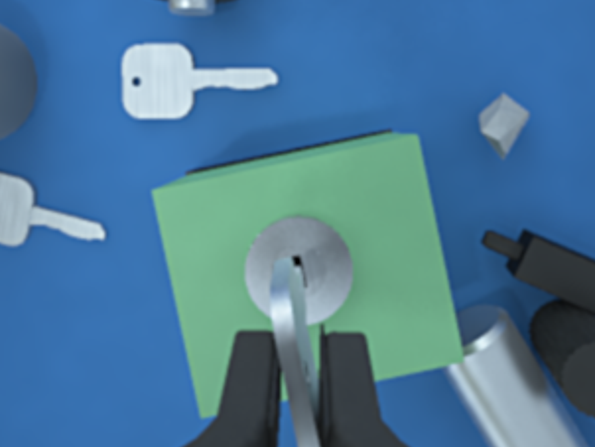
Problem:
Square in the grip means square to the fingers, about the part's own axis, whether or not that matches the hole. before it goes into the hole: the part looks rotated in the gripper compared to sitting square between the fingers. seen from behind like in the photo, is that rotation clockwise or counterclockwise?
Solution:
counterclockwise
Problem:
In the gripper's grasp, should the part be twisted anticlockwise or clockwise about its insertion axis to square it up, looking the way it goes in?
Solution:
Clockwise
